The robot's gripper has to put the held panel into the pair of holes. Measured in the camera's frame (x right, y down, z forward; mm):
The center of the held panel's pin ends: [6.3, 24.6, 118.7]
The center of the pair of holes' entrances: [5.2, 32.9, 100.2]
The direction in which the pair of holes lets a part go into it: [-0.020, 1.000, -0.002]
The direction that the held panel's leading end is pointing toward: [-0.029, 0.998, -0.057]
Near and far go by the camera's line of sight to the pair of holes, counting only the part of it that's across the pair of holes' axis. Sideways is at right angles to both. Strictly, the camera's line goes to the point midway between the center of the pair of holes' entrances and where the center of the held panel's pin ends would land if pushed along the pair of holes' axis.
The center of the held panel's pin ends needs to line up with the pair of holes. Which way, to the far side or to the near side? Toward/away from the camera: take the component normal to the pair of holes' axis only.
Near side
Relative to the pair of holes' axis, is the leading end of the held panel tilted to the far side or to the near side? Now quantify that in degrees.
Near side, 3°
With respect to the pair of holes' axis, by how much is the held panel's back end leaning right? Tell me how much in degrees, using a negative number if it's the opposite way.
0
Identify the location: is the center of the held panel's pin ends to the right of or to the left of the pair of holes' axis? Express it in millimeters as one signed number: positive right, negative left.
-0.2
